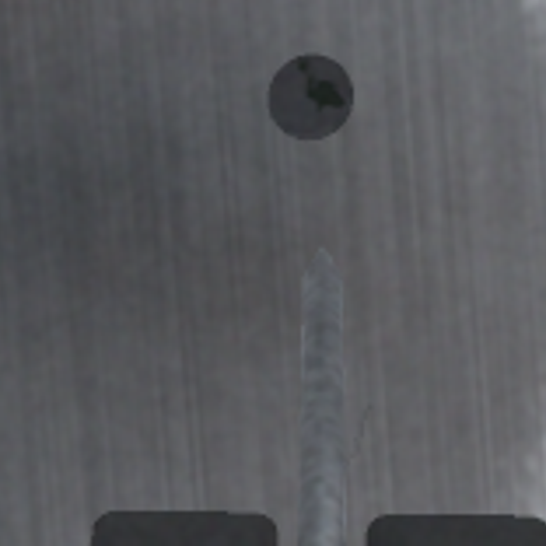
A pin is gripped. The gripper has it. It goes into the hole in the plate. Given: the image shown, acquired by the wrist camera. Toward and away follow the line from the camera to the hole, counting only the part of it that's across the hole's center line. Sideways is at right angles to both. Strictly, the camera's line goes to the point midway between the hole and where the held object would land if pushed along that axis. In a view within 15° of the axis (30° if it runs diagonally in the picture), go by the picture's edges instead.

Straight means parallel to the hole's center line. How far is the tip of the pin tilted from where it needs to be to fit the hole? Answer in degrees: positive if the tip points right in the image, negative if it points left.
+15°
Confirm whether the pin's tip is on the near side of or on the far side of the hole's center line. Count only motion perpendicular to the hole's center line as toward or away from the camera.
Far side
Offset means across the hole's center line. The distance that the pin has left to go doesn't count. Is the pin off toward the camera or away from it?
away
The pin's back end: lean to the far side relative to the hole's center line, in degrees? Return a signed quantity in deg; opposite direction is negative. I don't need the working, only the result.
7
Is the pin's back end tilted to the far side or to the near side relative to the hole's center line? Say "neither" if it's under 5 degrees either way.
Far side
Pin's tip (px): (322, 249)
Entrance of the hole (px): (310, 97)
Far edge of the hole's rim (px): (332, 134)
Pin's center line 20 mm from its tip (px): (322, 491)
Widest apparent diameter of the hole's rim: 88 px
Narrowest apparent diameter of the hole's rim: 84 px
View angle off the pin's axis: 32 degrees
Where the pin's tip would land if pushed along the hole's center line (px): (314, 234)
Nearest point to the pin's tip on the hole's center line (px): (318, 109)
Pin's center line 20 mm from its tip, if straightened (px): (398, 393)
